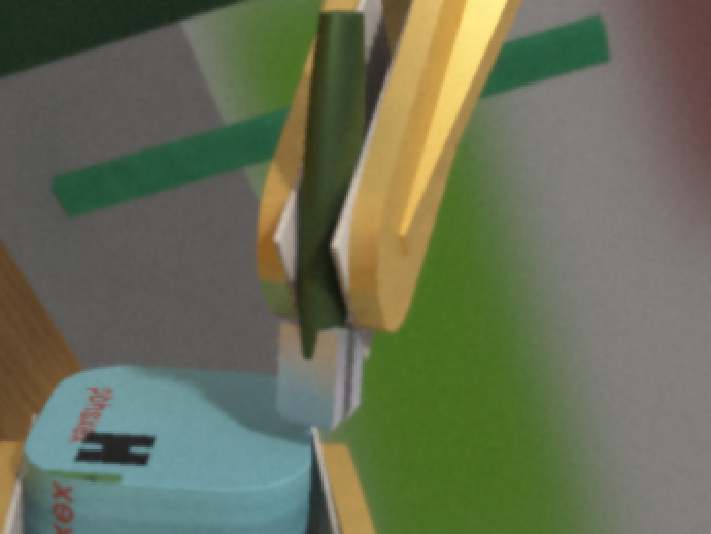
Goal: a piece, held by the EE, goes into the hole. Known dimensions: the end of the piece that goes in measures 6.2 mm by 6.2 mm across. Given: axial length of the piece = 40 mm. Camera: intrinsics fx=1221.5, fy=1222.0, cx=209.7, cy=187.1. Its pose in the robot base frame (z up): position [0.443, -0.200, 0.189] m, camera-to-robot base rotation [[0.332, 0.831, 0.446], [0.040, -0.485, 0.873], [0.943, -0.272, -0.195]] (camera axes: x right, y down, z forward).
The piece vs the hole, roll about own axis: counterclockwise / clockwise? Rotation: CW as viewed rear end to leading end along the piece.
Clockwise
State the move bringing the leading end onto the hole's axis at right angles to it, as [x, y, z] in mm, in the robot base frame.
[-7.5, -2.6, -18.2]
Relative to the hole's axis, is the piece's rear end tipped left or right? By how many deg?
Right, 1°
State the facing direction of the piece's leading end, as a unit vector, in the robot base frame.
[0.89, -0.29, -0.34]
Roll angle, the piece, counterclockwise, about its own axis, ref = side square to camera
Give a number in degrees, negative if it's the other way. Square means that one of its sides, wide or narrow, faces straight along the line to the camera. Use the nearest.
-24
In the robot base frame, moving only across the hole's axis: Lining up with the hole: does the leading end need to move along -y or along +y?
-y
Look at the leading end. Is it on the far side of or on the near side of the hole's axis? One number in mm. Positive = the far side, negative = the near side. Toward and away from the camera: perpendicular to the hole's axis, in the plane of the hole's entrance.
2.3
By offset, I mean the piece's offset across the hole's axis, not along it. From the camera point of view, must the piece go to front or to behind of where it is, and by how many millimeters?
To front, 2.3 mm
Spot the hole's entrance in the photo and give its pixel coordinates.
(116, 448)
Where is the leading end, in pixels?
(317, 417)
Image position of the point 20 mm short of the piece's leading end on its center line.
(329, 221)
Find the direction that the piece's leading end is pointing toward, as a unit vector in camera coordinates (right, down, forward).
[-0.04, 0.98, 0.21]
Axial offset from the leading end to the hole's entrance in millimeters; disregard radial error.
2.9 mm
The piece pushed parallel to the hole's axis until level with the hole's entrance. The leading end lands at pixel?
(316, 444)
